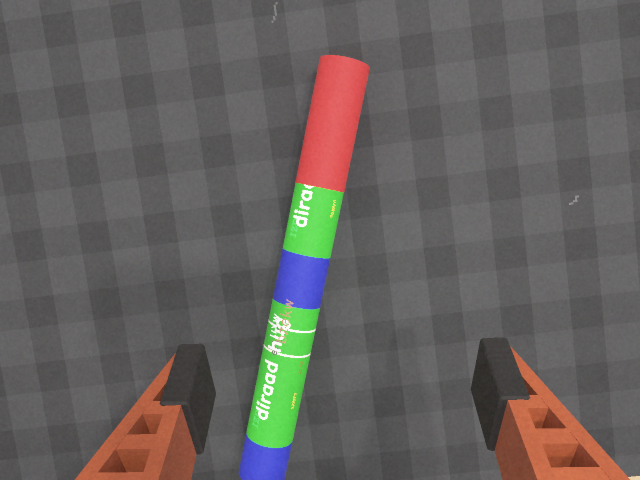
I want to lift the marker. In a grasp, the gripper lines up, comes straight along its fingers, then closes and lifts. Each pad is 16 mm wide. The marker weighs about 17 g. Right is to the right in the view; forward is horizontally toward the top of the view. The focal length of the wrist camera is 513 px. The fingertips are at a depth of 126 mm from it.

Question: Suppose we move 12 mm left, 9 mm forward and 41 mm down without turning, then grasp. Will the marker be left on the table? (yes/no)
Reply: no

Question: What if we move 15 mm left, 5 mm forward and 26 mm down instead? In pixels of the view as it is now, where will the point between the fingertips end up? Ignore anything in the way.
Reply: [291, 322]

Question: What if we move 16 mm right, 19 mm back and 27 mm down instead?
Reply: [394, 399]

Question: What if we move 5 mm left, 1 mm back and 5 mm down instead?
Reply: [320, 362]

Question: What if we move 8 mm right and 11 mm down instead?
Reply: [371, 353]

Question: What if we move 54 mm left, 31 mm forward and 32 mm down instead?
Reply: [165, 231]

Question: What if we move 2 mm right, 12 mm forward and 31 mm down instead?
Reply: [348, 295]
